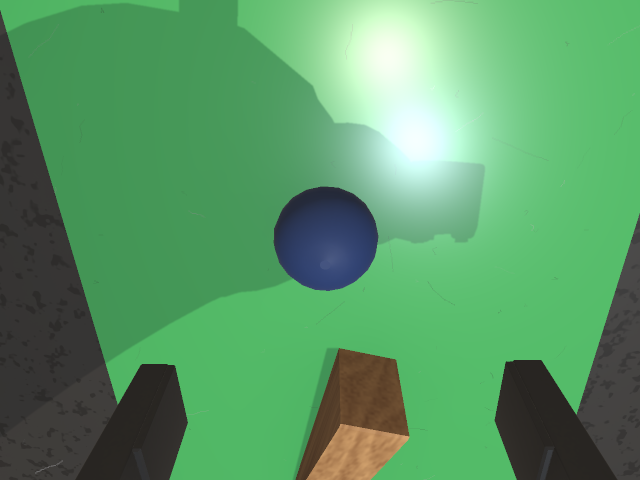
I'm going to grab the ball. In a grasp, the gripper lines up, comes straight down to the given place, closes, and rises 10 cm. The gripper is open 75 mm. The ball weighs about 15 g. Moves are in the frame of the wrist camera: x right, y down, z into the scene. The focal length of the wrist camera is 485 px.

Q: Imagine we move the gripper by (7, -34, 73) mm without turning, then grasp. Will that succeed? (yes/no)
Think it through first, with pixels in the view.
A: Open fingertips: (254, 248) and (448, 244)
Their height above the table: 5 mm
Way in: clear.
The fingers overlap it by 32 mm from their tips.
Width at the pads: 35 mm
Once gripped, the pads press on it about 10° from head-on.
Weight: about 15 g
Center of mass: (325, 238), 10 mm horizontally from the middle of where it's gripped
The pads can hold that.
Answer: yes

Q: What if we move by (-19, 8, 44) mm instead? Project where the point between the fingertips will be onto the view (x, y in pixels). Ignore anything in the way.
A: (275, 375)
